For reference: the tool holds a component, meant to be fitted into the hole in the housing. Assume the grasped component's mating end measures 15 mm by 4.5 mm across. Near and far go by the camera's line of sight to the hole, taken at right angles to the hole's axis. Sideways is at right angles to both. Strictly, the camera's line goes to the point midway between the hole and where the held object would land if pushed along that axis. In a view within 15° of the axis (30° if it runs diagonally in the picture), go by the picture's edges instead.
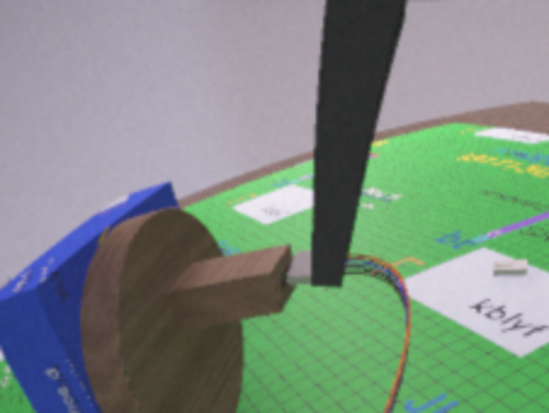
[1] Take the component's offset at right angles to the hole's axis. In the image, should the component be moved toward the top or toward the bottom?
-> Bottom

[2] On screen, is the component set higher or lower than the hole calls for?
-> higher

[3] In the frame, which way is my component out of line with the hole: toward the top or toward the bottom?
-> top

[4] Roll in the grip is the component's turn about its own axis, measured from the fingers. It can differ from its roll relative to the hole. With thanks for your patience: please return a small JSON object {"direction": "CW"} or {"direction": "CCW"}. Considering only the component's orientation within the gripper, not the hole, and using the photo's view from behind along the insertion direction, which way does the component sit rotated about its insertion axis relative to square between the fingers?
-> {"direction": "CCW"}
